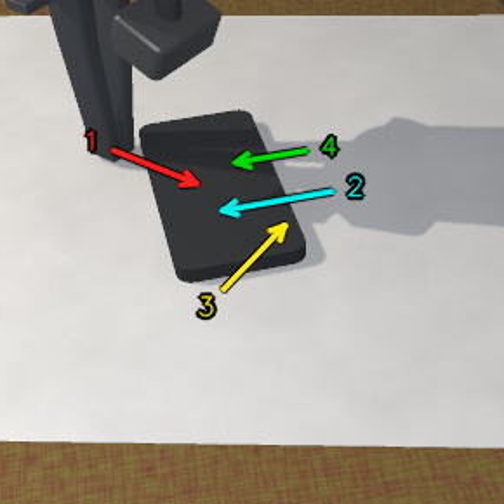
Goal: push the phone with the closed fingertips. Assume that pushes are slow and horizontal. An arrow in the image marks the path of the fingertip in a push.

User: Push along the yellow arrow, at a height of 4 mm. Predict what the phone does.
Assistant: It slides, and turns counterclockwise by about 25° (seen from above).
